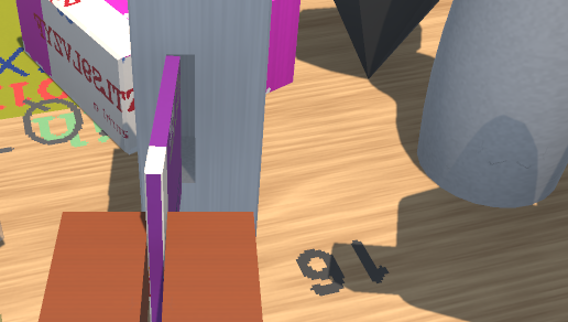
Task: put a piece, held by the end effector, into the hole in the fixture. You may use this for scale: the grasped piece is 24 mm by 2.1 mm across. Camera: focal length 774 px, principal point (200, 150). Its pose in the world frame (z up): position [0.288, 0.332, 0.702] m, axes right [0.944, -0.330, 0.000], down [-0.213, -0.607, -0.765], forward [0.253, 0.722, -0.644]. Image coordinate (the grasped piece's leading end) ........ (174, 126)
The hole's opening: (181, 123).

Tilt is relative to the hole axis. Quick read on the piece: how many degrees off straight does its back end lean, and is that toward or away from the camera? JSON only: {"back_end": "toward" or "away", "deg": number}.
{"back_end": "toward", "deg": 8.7}

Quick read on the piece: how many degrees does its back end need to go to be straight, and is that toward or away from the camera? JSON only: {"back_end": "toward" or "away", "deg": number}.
{"back_end": "away", "deg": 8.7}

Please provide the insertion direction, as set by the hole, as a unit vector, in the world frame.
[0.33, 0.94, 0.00]

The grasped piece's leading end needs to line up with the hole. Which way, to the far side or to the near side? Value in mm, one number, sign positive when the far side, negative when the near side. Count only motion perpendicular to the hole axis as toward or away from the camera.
2.1

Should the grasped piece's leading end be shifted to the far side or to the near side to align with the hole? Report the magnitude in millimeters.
far side, 2.1 mm

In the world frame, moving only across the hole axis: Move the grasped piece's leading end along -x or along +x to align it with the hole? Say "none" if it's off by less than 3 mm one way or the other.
none

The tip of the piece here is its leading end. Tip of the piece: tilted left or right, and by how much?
Right by 2.7°

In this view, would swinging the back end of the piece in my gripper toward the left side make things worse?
Yes

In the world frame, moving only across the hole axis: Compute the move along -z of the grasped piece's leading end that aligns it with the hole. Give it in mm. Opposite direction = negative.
2.1

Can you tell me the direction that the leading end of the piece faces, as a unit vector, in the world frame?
[0.36, 0.92, -0.15]

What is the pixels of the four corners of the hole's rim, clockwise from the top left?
(166, 54), (194, 54), (195, 183), (170, 183)

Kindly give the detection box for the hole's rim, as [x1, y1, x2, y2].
[166, 54, 195, 183]

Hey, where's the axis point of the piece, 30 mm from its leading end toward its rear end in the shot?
(157, 246)

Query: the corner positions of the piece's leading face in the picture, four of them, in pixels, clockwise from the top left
(166, 55), (180, 55), (181, 190), (169, 189)

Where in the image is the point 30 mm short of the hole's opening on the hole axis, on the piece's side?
(177, 264)

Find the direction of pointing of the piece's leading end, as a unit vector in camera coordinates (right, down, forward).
[0.04, -0.52, 0.85]

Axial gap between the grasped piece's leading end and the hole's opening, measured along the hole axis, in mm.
3.5 mm

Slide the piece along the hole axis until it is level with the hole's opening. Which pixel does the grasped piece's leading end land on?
(174, 112)

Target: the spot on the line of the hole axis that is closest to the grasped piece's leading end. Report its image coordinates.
(181, 136)

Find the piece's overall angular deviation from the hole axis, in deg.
9.2 degrees
